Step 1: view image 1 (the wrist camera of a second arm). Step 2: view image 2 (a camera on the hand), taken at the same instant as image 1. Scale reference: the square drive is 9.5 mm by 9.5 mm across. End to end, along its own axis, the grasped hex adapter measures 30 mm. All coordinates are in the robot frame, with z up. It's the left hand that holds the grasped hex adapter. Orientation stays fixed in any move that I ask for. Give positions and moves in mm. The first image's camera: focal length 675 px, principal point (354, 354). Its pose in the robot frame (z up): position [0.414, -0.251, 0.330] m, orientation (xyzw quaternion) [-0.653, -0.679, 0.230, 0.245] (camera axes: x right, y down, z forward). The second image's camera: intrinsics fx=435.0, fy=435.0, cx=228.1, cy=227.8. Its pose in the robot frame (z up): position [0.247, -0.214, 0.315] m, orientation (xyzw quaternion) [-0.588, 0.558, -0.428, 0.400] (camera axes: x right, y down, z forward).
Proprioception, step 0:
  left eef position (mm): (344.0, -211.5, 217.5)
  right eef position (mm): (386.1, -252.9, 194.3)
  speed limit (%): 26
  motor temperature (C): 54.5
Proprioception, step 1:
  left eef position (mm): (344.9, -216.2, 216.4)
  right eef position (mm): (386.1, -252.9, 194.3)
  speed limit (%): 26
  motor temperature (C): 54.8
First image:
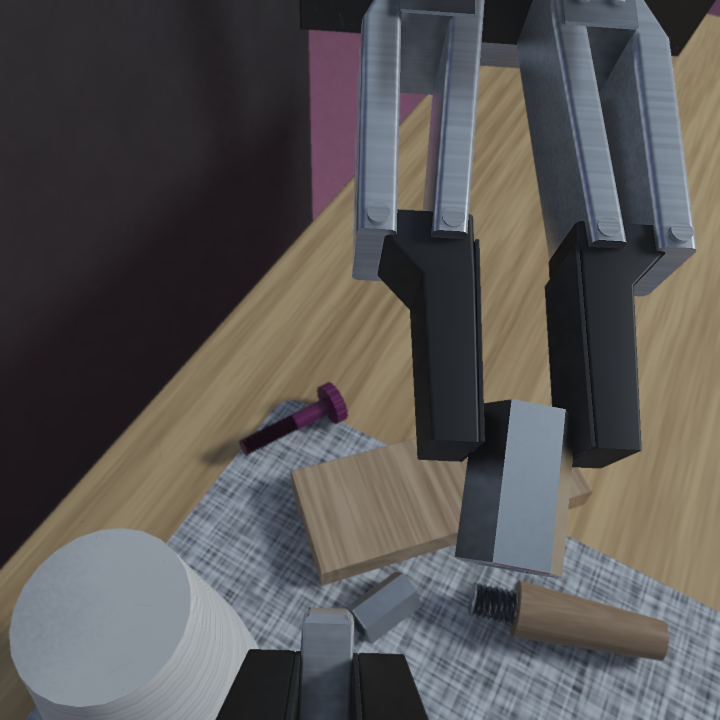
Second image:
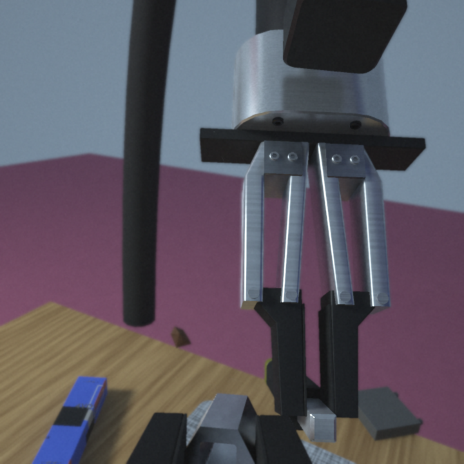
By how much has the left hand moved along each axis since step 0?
(0.9, -4.7, -1.1)
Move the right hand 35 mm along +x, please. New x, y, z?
(421.1, -252.9, 194.3)
